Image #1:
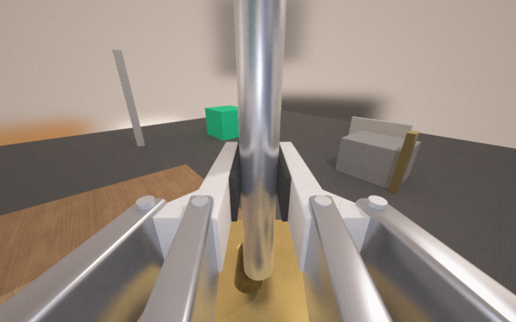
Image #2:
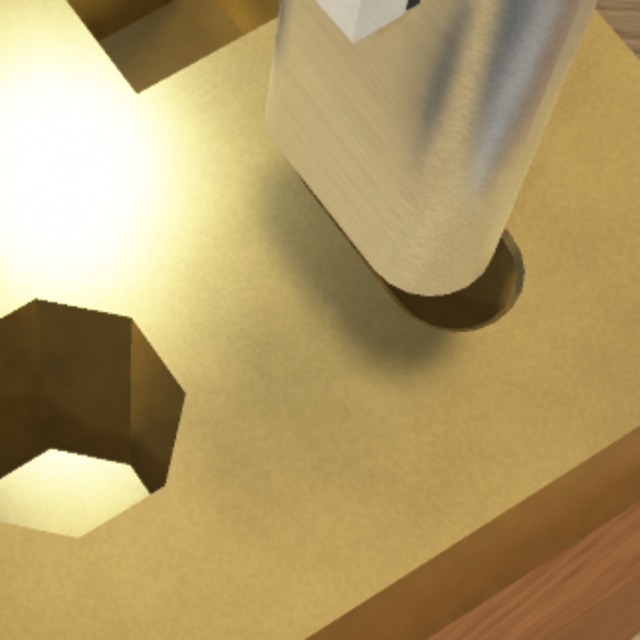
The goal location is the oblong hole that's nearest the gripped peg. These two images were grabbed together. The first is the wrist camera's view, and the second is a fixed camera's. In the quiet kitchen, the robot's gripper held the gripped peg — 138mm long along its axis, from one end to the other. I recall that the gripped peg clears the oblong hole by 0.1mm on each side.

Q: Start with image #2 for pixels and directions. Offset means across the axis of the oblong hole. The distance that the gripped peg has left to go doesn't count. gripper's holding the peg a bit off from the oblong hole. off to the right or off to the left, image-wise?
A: to the left
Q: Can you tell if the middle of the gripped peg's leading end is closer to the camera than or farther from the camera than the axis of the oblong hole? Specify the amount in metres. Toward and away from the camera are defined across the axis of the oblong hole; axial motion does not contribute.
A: Closer, 0.004 m
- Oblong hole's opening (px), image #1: (249, 262)
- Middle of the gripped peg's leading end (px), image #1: (258, 251)
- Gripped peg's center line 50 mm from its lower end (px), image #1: (258, 190)
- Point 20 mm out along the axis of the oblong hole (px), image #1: (249, 242)
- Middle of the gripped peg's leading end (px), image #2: (378, 174)
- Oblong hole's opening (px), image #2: (406, 209)
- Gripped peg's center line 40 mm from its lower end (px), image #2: (423, 2)
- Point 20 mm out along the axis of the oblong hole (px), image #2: (428, 137)
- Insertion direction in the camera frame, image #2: [0.00, 0.36, 0.93]
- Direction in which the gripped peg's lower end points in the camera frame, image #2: [0.00, 0.36, 0.93]
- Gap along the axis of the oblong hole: 0.013 m
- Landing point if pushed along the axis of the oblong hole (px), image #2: (366, 221)
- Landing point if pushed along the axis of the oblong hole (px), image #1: (258, 264)
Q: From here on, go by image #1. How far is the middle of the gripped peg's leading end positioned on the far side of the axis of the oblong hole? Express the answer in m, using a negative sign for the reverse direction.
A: -0.002
